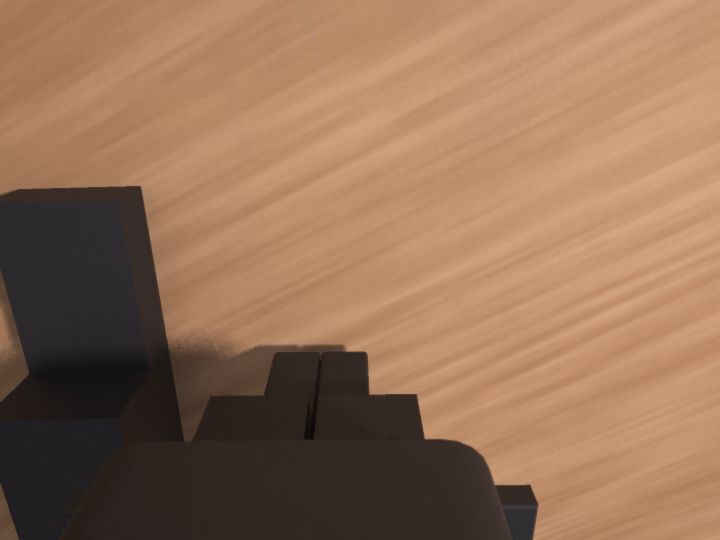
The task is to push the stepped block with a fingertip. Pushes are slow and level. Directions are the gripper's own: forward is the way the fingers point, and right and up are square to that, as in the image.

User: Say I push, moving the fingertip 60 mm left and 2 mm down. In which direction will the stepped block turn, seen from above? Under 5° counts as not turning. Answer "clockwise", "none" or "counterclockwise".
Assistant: none

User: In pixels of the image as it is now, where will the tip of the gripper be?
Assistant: [113, 370]

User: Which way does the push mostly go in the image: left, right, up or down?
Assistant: left

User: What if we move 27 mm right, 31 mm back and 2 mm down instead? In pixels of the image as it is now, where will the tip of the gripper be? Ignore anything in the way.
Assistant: [425, 439]

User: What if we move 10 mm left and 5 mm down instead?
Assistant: [287, 377]
